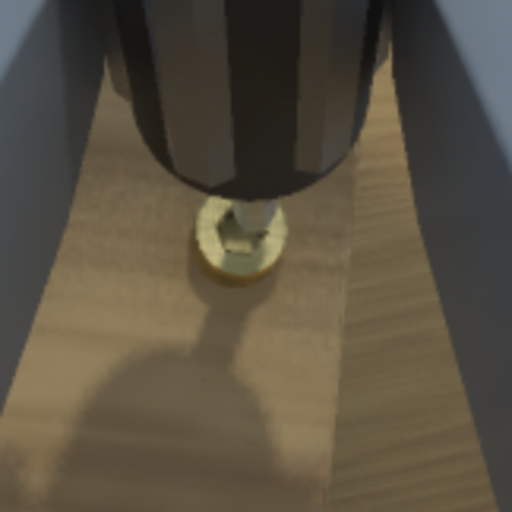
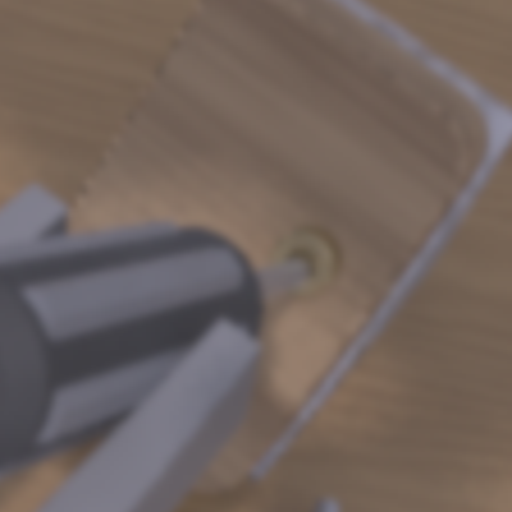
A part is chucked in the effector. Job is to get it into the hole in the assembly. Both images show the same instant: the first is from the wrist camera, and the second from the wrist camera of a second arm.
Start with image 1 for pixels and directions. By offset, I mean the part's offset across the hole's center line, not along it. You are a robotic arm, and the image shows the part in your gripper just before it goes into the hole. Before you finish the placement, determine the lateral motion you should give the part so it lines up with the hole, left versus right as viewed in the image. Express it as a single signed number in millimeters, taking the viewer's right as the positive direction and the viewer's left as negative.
-1.0 mm
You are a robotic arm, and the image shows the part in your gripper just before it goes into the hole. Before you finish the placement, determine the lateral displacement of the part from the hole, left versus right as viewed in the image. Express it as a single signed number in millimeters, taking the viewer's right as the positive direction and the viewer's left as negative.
+1.0 mm
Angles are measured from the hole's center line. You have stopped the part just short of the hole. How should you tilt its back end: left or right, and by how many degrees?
Right, 6°
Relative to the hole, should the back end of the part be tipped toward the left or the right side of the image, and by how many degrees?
Toward the right side, 6 degrees
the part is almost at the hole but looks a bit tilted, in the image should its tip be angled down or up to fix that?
its tip should be angled up.
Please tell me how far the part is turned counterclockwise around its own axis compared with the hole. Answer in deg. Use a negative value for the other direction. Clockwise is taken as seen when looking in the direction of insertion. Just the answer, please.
6
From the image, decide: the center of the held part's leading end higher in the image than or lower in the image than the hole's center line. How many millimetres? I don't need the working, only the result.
0.6 mm higher
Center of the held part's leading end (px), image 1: (254, 215)
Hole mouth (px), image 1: (241, 230)
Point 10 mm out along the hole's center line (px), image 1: (249, 212)
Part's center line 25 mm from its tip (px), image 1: (252, 145)
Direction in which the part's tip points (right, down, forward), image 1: [0.00, 0.42, 0.91]
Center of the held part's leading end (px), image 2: (296, 273)
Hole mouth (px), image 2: (300, 265)
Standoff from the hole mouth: 5.8 mm
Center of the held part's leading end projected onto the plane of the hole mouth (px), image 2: (307, 265)
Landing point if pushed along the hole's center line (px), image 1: (250, 225)
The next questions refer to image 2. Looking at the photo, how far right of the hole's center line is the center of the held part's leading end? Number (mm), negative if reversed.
1.2
